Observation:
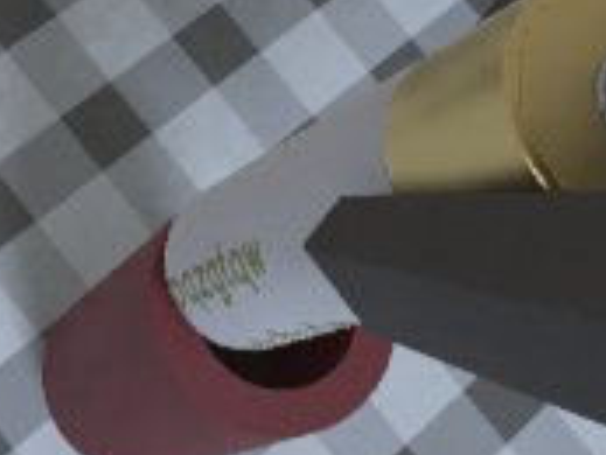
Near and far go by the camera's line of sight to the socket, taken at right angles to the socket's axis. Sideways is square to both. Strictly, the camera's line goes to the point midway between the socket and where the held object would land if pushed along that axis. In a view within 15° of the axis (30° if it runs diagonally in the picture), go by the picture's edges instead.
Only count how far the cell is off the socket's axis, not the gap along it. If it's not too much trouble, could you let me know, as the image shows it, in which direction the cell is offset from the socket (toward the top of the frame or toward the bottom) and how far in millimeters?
Toward the top of the frame, 6.0 mm

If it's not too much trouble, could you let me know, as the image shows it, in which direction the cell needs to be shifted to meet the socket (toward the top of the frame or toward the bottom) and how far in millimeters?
Toward the bottom of the frame, 6.0 mm

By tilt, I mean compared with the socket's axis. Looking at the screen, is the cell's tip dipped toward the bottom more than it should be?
No

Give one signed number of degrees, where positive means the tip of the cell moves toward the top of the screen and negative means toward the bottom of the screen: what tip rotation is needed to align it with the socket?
-4

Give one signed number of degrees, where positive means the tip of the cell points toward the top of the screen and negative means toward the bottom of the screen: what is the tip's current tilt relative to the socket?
4

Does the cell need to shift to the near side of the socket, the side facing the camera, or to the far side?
far

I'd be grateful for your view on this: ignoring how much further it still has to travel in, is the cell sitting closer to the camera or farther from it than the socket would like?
closer
